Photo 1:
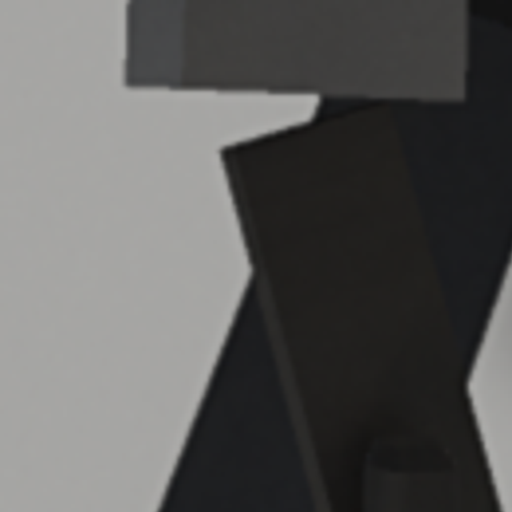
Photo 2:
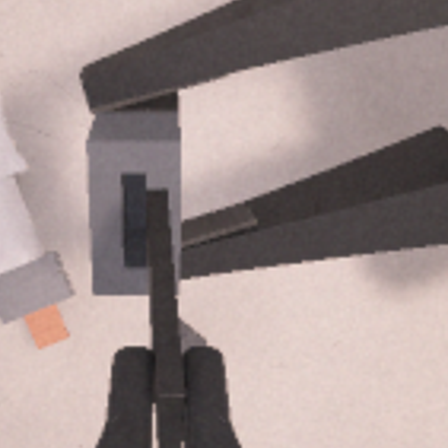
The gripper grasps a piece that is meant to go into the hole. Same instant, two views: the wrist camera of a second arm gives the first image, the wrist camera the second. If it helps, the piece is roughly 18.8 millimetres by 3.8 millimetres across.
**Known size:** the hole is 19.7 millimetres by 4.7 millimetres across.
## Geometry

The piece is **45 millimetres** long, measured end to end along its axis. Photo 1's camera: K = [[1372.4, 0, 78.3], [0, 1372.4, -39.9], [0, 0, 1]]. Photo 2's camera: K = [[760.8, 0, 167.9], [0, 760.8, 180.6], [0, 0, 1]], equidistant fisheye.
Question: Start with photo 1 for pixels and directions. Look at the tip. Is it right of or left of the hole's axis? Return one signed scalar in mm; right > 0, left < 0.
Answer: 1.5
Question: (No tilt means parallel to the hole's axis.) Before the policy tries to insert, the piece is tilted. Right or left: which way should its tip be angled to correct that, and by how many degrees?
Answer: Right, 17 degrees
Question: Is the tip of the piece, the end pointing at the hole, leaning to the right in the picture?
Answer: No
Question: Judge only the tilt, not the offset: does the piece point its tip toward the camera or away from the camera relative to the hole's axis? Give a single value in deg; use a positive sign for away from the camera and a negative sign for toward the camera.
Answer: -5
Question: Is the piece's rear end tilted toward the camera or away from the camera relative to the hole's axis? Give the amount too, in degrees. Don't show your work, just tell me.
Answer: Away, 5°
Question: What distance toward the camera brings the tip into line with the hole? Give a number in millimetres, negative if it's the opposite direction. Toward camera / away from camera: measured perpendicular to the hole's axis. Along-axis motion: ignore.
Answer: -3.9
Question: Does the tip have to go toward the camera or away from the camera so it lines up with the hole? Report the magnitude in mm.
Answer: Away, 3.9 mm
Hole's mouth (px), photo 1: (290, 94)
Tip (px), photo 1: (303, 124)
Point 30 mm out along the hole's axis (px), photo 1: (283, 375)
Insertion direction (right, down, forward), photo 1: [0.04, -1.00, 0.09]
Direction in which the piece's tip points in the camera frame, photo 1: [-0.26, -0.96, 0.05]
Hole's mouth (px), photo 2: (134, 222)
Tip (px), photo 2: (156, 226)
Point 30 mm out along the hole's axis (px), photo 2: (127, 301)
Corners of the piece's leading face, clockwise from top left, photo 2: (145, 188), (167, 187), (166, 262), (146, 263)
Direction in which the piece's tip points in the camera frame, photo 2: [-0.06, -0.62, 0.78]
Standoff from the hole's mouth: 3.1 mm
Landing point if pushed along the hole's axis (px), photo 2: (156, 220)
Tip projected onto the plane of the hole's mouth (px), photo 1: (304, 94)
